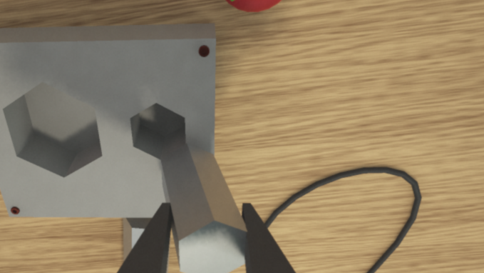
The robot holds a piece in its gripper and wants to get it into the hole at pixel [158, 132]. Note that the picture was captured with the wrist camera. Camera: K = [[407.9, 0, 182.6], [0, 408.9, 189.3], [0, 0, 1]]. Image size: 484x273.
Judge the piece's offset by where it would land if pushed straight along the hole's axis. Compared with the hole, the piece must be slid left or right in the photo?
Left
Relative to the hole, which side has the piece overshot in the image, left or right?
Right
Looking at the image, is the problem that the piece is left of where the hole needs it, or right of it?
It's right of it.
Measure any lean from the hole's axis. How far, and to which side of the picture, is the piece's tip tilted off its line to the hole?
11° to the left
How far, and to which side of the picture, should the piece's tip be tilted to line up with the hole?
11° to the right
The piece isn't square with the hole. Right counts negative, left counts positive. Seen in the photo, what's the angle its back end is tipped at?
-11°
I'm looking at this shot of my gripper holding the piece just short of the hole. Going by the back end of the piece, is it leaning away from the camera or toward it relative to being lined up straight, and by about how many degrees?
Toward the camera, 2°
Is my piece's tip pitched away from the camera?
Yes.
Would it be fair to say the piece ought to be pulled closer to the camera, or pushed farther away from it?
pulled
